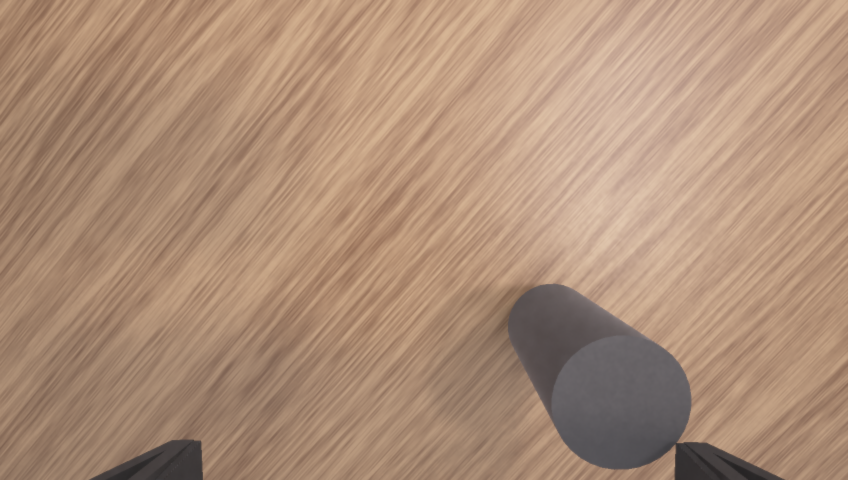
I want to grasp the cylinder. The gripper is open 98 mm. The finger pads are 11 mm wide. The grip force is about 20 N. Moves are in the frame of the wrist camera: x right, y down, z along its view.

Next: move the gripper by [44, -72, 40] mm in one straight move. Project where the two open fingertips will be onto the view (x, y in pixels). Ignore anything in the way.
[415, 154] and [757, 151]

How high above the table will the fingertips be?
16 mm

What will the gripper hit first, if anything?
The cylinder

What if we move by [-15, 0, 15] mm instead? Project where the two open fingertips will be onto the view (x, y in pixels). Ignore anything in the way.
[170, 435] and [579, 437]

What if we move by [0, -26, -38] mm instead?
[74, 401] and [825, 403]

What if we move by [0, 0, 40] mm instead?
[264, 401] and [603, 402]
